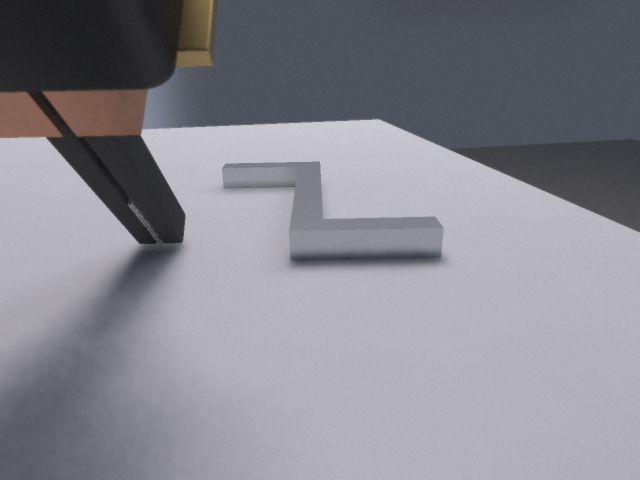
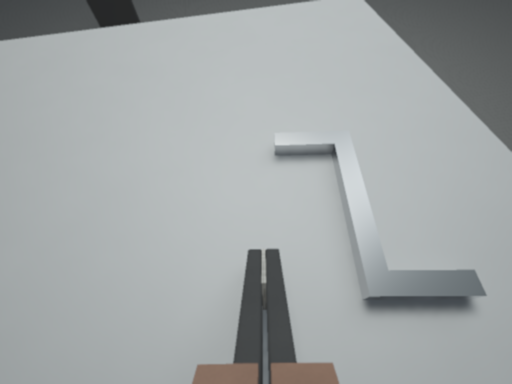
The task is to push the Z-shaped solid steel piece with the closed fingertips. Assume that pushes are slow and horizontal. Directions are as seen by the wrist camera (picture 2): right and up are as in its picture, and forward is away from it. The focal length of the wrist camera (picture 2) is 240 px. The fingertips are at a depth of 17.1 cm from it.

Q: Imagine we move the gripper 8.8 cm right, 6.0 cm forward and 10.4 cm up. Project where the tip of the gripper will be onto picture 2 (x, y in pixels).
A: [353, 134]

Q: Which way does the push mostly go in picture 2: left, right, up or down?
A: up

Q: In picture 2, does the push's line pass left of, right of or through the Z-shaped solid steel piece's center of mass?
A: Left of it

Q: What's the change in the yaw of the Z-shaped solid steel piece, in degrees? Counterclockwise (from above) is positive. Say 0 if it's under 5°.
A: -19
